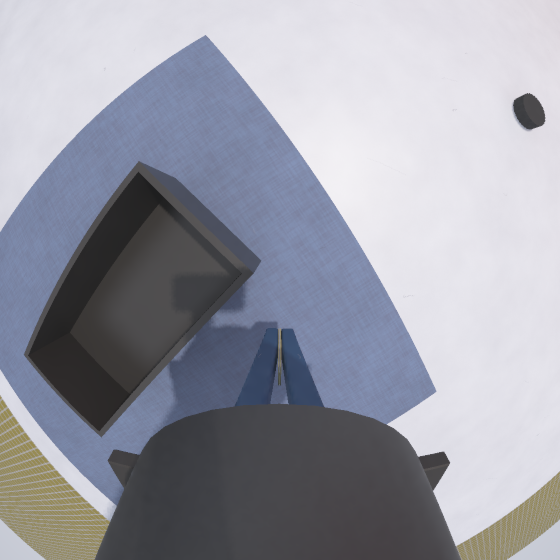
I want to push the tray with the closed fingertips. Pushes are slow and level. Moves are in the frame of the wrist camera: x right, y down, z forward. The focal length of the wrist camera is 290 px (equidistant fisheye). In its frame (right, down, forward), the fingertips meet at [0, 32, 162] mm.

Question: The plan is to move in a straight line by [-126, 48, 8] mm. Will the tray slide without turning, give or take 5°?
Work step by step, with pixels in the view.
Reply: The push goes from [279, 336] to [104, 391].
In the view, it goes mostly left.
The center of mass is at [132, 309]. Projected to the push's height, it's at [118, 316].
The push's line passes below the center of mass.
Pushing left, below the center of mass, turns it clockwise.
Answer: No

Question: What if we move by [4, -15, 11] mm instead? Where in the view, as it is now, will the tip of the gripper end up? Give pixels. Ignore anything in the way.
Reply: [286, 308]
